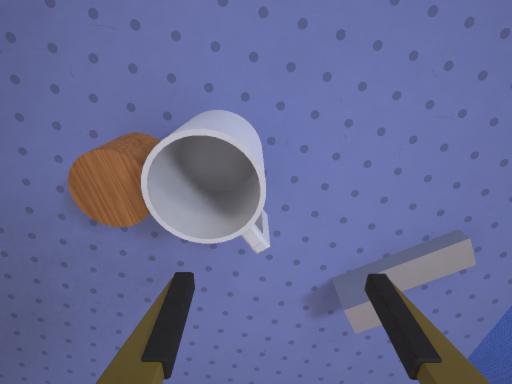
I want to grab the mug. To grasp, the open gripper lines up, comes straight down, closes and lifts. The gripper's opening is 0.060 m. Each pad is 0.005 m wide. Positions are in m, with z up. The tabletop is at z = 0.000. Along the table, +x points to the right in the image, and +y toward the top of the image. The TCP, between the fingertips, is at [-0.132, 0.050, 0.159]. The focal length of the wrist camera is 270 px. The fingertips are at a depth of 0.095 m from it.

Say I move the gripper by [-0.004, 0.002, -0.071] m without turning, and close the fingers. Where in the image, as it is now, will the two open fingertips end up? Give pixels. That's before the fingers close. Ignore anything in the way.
[212, 191] and [314, 192]

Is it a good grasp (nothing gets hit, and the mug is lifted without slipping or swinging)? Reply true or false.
false
